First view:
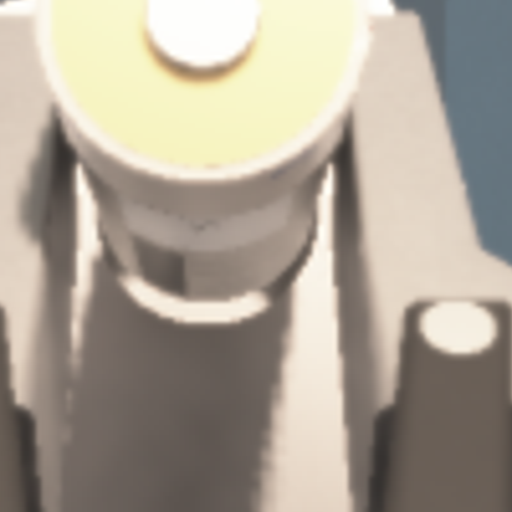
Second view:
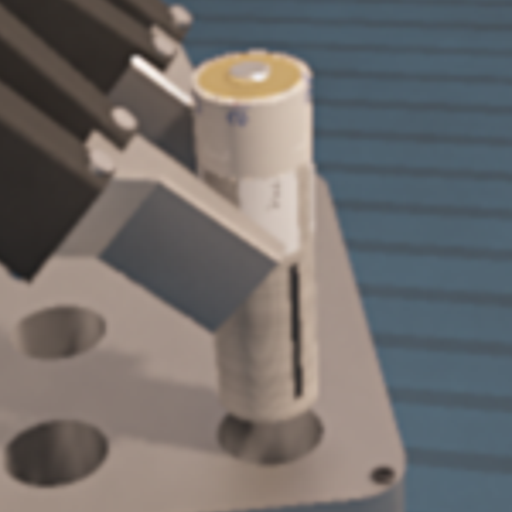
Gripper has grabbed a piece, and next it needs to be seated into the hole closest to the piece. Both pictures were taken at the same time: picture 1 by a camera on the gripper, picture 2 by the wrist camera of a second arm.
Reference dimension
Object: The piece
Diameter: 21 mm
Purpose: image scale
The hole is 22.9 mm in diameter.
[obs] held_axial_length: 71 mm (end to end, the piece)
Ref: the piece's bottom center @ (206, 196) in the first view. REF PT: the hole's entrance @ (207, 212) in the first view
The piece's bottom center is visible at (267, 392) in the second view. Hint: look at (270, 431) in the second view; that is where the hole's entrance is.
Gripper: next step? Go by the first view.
It's lined up and straight, so guide it straight in.
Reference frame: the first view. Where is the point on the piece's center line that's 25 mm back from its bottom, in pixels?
(205, 148)
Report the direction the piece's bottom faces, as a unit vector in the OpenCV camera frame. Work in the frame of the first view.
[0.00, 0.16, 0.99]
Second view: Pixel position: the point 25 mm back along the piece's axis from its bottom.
(261, 291)
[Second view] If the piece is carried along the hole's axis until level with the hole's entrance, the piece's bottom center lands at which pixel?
(269, 431)
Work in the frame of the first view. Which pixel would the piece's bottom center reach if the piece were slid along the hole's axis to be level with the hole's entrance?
(206, 212)
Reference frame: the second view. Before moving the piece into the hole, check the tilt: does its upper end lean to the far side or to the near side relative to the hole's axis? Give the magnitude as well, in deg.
0 degrees
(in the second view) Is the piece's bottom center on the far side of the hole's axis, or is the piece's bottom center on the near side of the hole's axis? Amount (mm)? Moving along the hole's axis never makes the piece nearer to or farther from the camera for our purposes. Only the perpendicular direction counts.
0 mm
